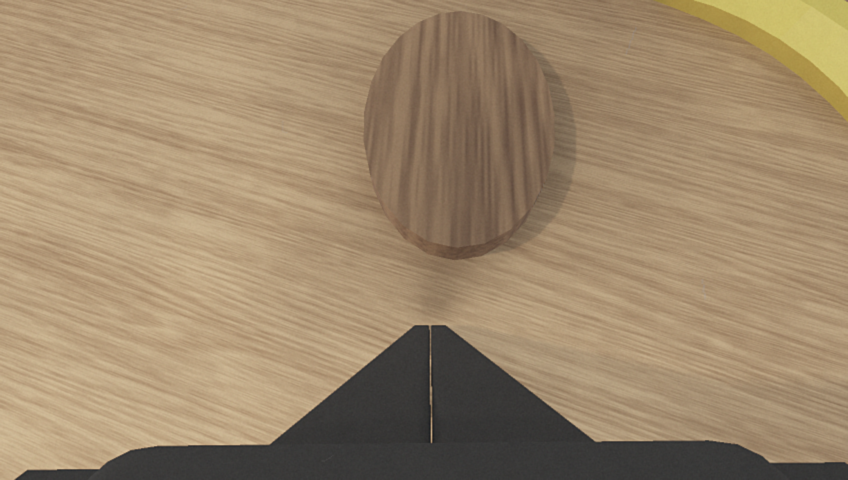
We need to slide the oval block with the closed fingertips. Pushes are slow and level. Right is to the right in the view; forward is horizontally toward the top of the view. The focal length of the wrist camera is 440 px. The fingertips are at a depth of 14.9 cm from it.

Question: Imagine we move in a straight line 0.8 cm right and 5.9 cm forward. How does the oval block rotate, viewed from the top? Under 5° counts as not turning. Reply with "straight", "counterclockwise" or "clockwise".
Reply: straight

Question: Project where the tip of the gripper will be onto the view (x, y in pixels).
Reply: (449, 182)

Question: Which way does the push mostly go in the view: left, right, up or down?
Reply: up

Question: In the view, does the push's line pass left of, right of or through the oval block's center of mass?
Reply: Through it
